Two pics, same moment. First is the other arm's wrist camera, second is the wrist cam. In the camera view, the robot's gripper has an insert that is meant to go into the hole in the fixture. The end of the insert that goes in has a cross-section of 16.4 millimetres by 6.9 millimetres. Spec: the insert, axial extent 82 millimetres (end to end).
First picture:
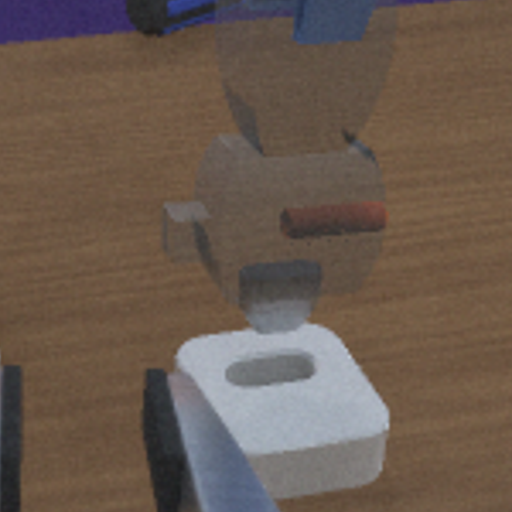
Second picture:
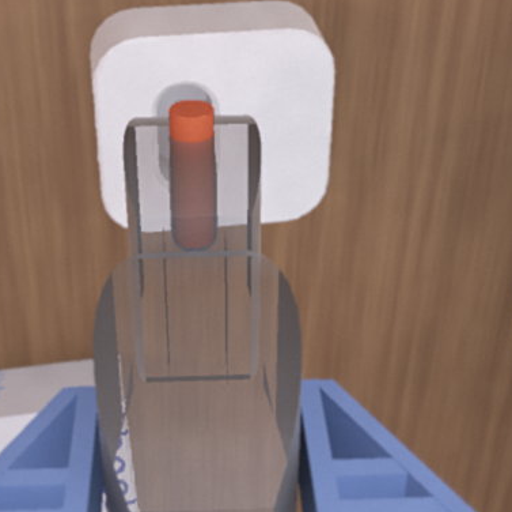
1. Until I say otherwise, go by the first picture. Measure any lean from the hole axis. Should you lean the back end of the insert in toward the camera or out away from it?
toward
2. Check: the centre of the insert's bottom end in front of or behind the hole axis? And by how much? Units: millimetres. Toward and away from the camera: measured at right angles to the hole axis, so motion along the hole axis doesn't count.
0 mm
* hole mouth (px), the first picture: [270, 367]
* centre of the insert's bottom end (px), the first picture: [276, 328]
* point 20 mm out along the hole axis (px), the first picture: [276, 284]
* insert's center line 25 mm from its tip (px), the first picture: [286, 211]
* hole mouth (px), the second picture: [186, 139]
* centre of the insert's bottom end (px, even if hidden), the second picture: [192, 164]
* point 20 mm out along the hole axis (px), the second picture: [201, 202]
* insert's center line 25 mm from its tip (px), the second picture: [194, 247]
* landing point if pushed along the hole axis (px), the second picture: [185, 135]
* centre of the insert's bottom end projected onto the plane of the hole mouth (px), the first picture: [273, 366]
